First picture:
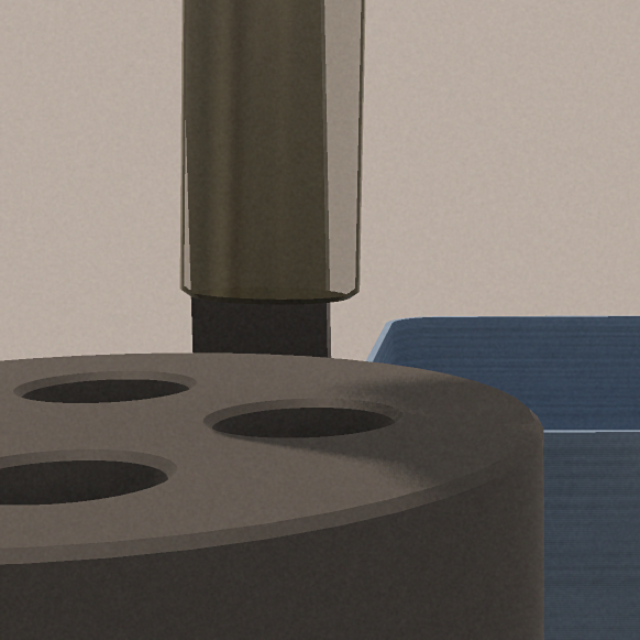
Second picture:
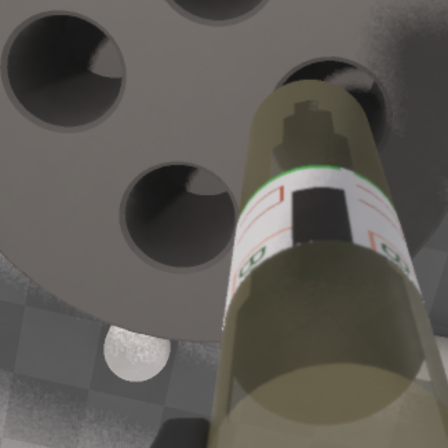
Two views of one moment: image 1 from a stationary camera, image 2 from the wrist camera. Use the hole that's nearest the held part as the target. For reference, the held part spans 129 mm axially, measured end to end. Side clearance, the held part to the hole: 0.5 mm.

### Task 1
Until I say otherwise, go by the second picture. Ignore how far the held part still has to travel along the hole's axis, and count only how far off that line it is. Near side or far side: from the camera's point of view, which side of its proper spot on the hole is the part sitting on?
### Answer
Near side
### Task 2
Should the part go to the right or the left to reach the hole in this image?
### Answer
The right
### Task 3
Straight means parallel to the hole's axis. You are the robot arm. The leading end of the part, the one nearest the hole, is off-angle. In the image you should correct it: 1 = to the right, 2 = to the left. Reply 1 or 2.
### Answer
1
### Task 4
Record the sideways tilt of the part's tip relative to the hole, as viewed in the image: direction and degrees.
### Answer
Left, 2°
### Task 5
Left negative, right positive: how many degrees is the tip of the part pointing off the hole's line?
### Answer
-2°
